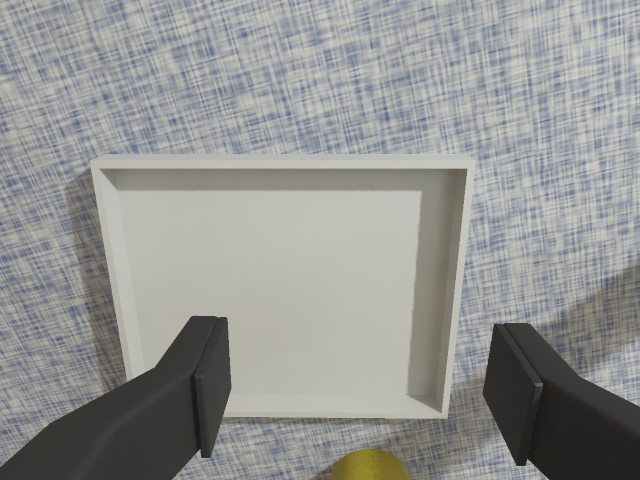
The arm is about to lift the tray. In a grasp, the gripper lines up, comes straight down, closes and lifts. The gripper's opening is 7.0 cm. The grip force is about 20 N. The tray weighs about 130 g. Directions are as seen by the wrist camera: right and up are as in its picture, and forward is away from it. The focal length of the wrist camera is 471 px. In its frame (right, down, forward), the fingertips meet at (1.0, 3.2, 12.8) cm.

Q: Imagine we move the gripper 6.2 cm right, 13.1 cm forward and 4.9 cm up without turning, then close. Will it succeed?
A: Yes.

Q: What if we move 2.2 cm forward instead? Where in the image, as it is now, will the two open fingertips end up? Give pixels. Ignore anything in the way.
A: (243, 336) and (462, 341)

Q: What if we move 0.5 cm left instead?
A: (212, 353) and (469, 359)

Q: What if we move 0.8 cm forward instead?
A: (235, 346) and (477, 352)
